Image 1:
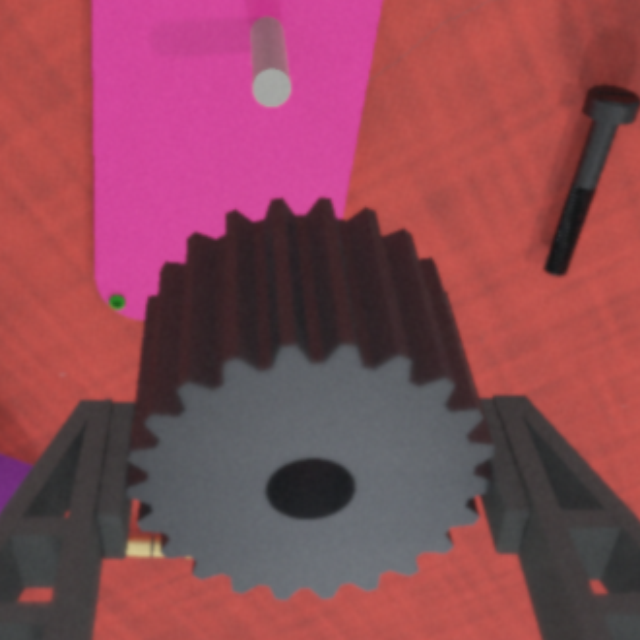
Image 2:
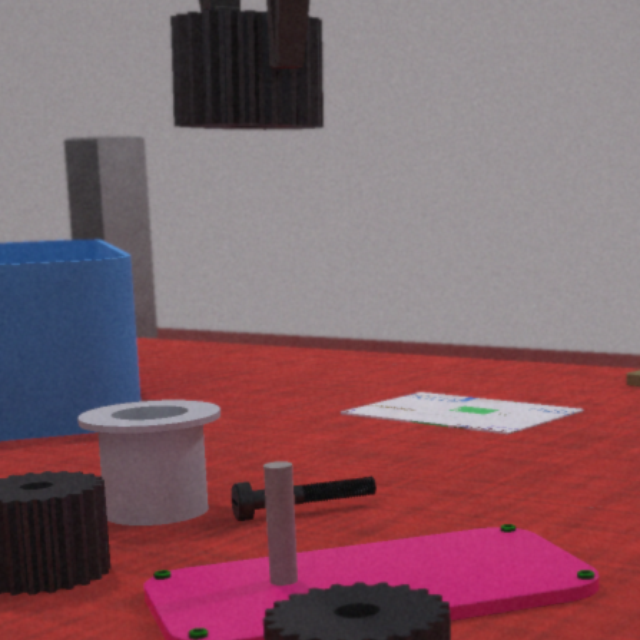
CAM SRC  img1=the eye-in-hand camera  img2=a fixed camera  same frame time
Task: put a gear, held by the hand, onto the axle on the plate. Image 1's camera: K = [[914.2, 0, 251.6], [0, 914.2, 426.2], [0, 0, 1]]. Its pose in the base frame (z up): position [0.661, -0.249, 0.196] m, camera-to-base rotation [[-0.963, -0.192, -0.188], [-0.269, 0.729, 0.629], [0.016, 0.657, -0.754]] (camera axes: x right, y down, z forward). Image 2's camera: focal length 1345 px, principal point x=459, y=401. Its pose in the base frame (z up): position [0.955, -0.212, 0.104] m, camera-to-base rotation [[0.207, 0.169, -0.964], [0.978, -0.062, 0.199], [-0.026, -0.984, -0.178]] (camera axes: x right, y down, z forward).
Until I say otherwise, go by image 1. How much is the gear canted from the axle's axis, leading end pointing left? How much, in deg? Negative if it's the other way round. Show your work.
Leading end at x=296, y=333
20 mm back along its center line: x=307, y=460
If it were straight, that would be at x=307, y=455
The difference has a component of 0.0 px left
At about 10.53 px/mm, that's 0.0 / 10.53 = 0.0 mm
Its rear end leans asin(0.0 / 20) = 0° that way
Answer: 0

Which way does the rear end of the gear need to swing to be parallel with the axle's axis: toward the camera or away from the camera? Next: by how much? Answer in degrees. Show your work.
If it were straight, the gear would be seen about 35° from end-on
It's seen about 37° from end-on
Its rear end leans 37 - 35 = 2° away from the camera, so its leading end points toward the camera
Answer: toward, 2°

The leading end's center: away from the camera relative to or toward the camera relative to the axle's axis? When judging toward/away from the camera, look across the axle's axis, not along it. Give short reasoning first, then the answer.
Image 1: leading end at x=296, y=333, axle at x=271, y=88
Image 2: leading end at x=249, y=126, axle at x=278, y=464
Let g be the gap along the axis, d the offset away from image 1's camera, and s the offset to the right in image 1
s ≈ 0.4 mm
In image 1 it looks 25.8 mm out along the axis: 0.36 g + 0.93 d = 25.8
In image 2 it looks 77.3 mm out along the axis: 0.98 g + 0.09 d + 0.2 s = 77.3
Solving: g = 79.1 mm, d = -2.9 mm
Answer: toward

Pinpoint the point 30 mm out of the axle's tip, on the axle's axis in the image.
x=278, y=161

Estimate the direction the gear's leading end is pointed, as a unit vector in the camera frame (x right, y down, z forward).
[-0.02, -0.68, 0.73]

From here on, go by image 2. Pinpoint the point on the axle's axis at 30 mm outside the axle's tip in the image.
x=271, y=340

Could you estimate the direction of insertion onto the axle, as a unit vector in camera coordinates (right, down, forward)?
[0.03, 0.98, 0.18]

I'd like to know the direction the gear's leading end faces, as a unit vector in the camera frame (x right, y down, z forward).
[0.00, 0.99, 0.16]

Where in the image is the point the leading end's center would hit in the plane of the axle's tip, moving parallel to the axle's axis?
x=267, y=466

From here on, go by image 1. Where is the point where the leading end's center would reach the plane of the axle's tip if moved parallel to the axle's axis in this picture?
x=272, y=73

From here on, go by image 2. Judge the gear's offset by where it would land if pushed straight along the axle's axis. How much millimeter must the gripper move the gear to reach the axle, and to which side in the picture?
2.6 mm to the right

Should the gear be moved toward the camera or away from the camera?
away from the camera

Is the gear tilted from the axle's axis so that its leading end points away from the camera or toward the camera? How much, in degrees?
toward, 1°
